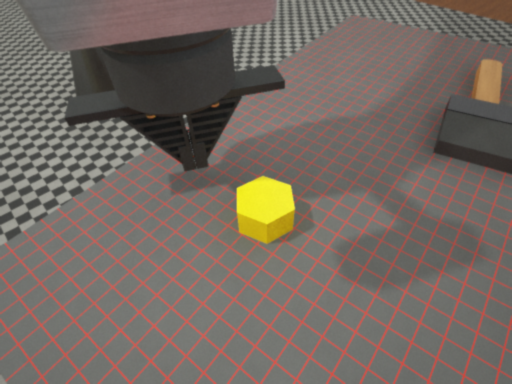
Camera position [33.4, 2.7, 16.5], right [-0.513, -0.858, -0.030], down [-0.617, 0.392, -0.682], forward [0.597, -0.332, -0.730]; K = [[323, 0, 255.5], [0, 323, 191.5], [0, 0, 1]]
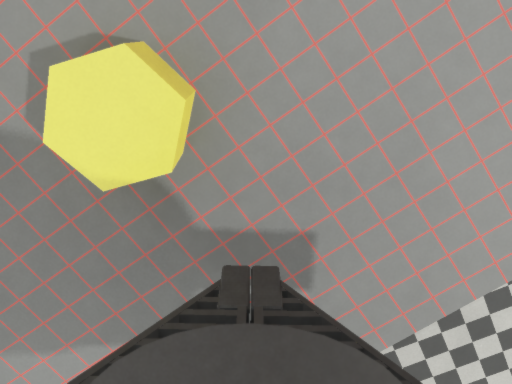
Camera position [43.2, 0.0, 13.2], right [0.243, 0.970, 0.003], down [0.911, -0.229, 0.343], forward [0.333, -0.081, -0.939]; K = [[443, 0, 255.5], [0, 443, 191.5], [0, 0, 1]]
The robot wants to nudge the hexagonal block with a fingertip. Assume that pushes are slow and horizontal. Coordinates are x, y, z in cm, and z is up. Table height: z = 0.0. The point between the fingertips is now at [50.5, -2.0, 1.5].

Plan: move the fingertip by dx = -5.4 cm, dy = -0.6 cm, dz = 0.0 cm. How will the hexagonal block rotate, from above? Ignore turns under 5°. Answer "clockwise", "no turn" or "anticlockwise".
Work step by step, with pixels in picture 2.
The push goes from [250, 291] to [180, 127].
In picture 2, it goes mostly up.
The center of mass is at [123, 114]. Projected to the push's height, it's at [118, 118].
The push's line passes right of the center of mass.
Pushing up, right of the center of mass, turns it counterclockwise.
Answer: anticlockwise

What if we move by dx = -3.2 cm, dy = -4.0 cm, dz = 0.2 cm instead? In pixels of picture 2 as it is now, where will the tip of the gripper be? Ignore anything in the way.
[87, 231]

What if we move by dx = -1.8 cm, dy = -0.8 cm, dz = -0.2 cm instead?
[208, 242]
